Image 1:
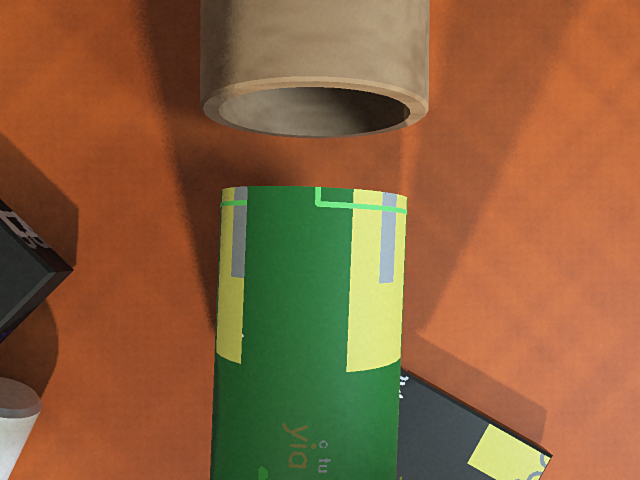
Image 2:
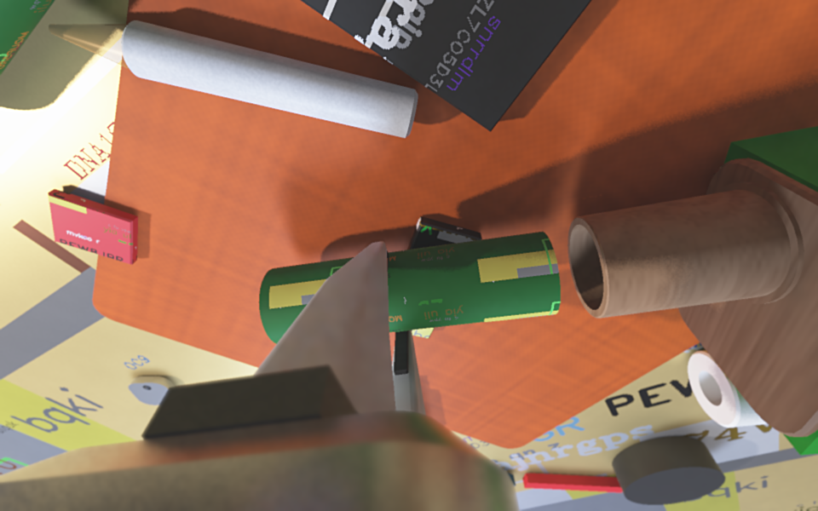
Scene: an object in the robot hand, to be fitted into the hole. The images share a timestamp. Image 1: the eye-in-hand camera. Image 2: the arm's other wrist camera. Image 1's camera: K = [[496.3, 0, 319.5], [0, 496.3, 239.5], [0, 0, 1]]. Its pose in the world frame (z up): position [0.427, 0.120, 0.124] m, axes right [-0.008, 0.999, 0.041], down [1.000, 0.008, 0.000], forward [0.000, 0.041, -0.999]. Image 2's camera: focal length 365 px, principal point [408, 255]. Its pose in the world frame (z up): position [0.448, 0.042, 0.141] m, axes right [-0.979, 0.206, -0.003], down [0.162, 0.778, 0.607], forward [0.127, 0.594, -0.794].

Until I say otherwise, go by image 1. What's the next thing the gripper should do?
It's lined up and straight, so slide it straight in.
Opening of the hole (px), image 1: [314, 116]
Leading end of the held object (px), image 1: [314, 195]
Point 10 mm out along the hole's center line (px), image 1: [314, 187]
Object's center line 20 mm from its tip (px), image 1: [308, 339]
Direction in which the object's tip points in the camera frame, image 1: [0.04, -1.00, -0.01]
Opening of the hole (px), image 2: [584, 267]
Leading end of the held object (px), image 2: [547, 272]
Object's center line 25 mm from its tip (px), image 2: [465, 282]
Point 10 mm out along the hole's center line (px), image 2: [551, 272]
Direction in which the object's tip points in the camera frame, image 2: [0.98, -0.13, -0.12]
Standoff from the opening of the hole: 11.1 mm
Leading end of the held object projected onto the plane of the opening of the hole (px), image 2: [584, 266]
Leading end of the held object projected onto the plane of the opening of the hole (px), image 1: [315, 116]
